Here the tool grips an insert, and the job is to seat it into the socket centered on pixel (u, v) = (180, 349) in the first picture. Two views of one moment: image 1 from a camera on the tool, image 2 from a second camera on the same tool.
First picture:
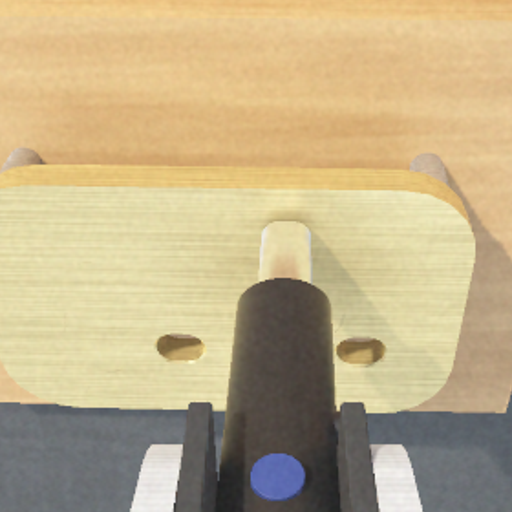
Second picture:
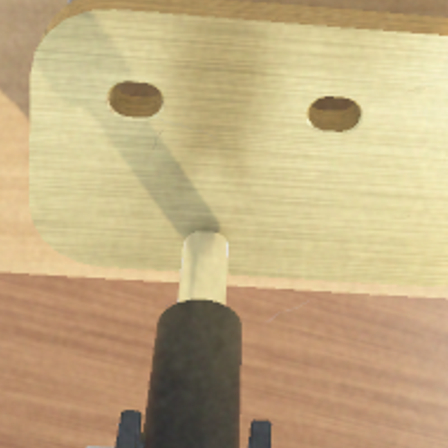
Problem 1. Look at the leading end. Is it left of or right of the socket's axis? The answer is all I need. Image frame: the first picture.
right
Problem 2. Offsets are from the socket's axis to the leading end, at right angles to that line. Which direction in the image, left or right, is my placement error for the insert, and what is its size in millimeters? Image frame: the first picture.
Right, 13 mm
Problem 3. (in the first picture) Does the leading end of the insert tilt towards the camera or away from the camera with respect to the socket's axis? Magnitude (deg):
0°
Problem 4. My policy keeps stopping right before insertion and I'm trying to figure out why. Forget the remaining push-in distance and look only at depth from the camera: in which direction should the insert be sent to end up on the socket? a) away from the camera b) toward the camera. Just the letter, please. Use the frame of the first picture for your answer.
a
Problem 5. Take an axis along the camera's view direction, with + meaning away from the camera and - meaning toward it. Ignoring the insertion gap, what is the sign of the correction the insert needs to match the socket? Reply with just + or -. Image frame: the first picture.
+
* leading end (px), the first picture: (286, 235)
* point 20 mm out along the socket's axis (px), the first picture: (161, 452)
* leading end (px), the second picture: (206, 244)
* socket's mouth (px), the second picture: (334, 115)
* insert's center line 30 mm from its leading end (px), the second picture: (192, 425)
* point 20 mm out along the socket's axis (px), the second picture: (347, 210)
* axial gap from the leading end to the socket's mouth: 1 mm
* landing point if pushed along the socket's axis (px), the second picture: (206, 238)
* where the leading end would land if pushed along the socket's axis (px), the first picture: (286, 230)
